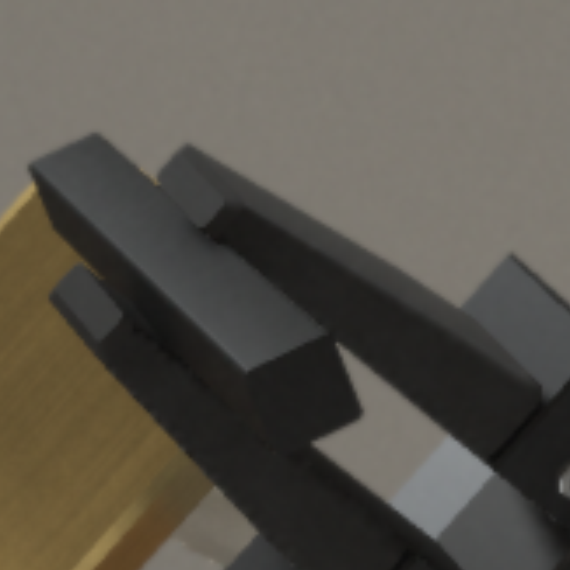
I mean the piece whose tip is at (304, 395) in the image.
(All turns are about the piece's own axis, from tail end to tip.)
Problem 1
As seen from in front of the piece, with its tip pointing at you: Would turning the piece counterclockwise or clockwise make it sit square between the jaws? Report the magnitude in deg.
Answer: 25.7 degrees counterclockwise
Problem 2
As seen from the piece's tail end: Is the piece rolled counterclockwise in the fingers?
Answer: Yes
